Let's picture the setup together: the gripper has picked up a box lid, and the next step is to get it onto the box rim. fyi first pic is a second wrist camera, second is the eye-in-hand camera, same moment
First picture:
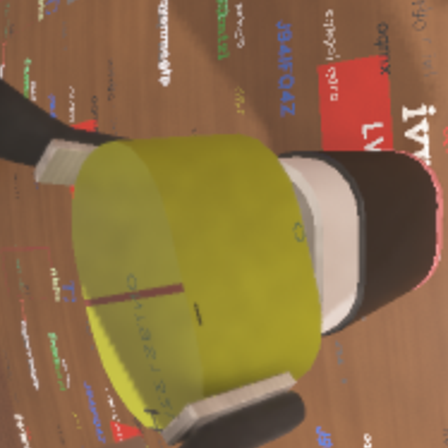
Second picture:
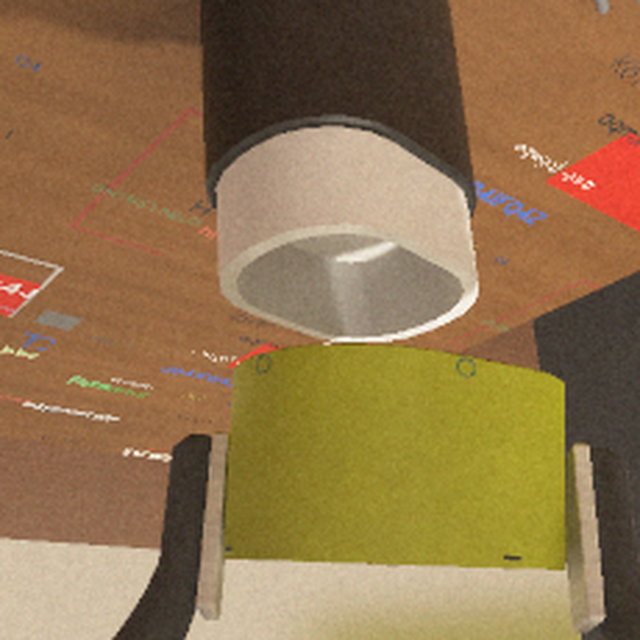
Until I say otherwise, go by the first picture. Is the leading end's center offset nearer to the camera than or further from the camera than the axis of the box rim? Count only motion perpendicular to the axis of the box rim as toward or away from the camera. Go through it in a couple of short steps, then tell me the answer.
The first picture: leading end at x=243, y=262, box rim at x=262, y=256
The second picture: leading end at x=400, y=380, box rim at x=353, y=292
Let g be the gap along the axis, d the offset away from the first picture's camera, and s the offset downward in the first picture
s ≈ 0.3 mm
In the first picture it looks 3.8 mm out along the axis: 0.62 g + 0.78 d = 3.8
In the second picture it looks 13.1 mm out along the axis: 0.9 g + 0.38 d + 0.24 s = 13.1
Solving: g = 18.7 mm, d = -10.0 mm
=> Nearer

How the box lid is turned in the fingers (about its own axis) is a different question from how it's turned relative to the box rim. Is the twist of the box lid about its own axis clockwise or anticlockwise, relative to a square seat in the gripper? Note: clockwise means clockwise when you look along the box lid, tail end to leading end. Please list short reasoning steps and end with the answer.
Across its leading end, its midline runs from x=218, y=139 to x=274, y=383
Square in the fingers, that would run from x=186, y=172 to x=315, y=366
So it's rolled about 32° clockwise
=> Clockwise

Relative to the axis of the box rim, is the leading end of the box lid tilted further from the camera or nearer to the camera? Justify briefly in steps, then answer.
If it were straight, the box lid would be seen about 40° from end-on
It's seen about 52° from end-on
Its tail end leans 52 - 40 = 12° further from the camera, so its leading end points nearer to the camera
=> Nearer

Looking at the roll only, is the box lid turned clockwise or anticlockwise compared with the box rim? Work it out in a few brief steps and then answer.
Across its leading end, its midline runs from x=218, y=139 to x=274, y=383
Matched to the box rim, that would run from x=239, y=134 to x=253, y=378
So it's rolled about 15° anticlockwise
=> Anticlockwise
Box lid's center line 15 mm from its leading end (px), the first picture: x=179, y=279
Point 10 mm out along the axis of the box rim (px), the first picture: x=234, y=263
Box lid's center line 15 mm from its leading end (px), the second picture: x=398, y=485
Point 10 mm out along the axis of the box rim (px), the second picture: x=358, y=350
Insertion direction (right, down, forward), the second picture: [-0.07, -0.94, 0.32]
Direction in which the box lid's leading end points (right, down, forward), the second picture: [0.03, -0.99, 0.17]
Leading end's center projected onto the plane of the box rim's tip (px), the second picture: x=388, y=263
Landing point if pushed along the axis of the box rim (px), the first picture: x=298, y=247
